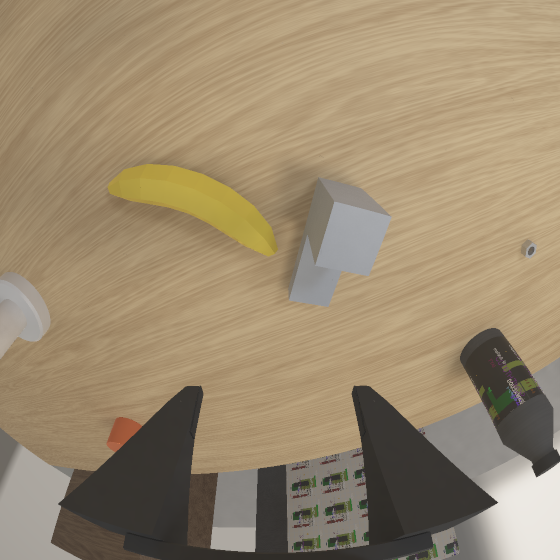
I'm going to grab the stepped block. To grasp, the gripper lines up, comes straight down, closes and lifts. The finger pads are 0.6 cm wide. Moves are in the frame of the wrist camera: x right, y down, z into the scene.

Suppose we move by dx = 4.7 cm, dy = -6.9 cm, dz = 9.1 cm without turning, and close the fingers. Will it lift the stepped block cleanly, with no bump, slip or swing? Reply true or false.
true

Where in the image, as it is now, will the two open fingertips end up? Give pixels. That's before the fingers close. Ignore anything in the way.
(302, 244) and (384, 246)

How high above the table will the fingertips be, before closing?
1.8 cm

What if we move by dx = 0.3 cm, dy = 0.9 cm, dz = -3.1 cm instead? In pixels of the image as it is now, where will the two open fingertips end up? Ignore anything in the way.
(190, 448) and (382, 446)

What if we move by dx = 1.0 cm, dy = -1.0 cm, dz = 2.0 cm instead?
(232, 355) and (363, 353)
